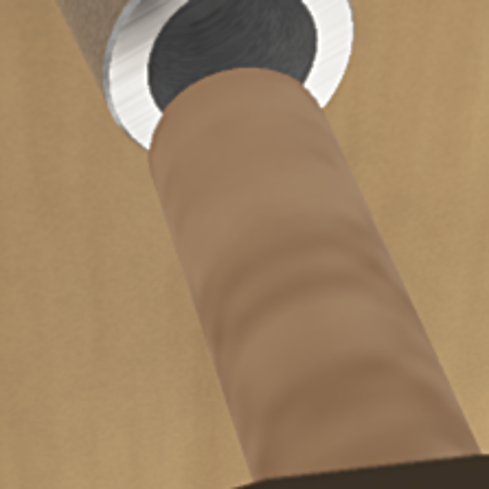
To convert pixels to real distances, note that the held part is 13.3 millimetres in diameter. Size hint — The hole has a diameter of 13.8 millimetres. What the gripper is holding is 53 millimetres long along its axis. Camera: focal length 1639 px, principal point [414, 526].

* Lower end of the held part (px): [239, 149]
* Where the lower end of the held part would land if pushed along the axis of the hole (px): [195, 69]
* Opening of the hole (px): [233, 60]
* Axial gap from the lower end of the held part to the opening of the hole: 9.7 mm
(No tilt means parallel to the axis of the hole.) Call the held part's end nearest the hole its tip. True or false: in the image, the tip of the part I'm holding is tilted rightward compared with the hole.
True
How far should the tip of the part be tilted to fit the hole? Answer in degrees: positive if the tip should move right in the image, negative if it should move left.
-5°
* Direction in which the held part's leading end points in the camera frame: [-0.30, -0.73, 0.62]
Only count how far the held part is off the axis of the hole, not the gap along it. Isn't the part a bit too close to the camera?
Yes
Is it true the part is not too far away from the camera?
Yes
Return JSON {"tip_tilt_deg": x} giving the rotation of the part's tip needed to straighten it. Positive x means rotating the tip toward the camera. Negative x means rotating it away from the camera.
{"tip_tilt_deg": 7}
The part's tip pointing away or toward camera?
away
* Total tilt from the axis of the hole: 8 degrees
